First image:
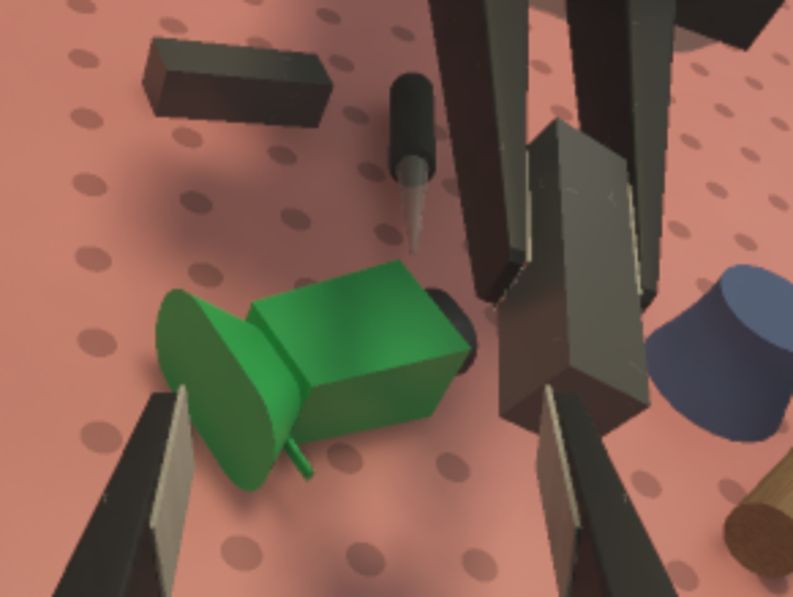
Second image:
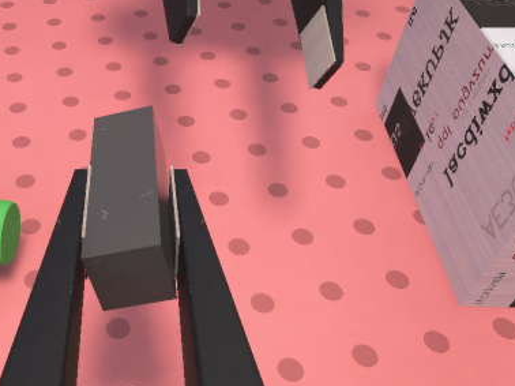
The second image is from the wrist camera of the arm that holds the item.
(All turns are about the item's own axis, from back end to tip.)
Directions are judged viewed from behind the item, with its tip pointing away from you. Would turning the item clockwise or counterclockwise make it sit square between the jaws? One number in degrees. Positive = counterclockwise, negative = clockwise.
-14
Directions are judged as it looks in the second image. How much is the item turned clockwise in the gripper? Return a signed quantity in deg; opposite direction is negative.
-14
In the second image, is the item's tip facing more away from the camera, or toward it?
away
